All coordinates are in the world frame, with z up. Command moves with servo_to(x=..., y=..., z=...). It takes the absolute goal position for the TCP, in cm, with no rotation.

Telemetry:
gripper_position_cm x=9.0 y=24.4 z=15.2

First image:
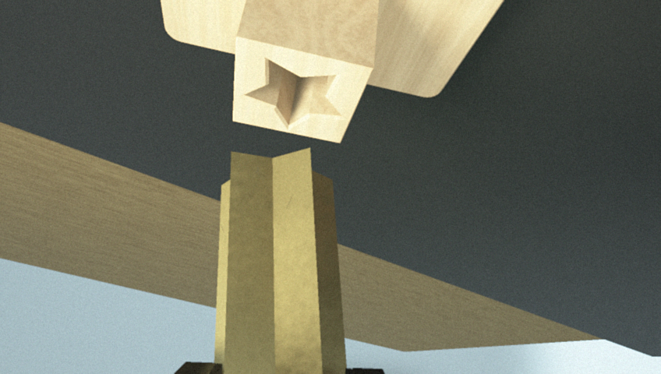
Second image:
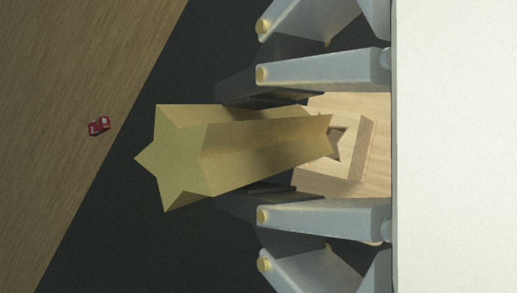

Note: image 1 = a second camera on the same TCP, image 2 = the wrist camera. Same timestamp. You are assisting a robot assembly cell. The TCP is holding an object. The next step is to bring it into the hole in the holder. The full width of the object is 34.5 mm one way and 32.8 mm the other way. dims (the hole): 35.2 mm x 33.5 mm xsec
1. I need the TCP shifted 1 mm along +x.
servo_to(x=9.1, y=24.4, z=15.2)
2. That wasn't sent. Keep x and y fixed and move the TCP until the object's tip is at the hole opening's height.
servo_to(x=9.0, y=24.4, z=11.9)
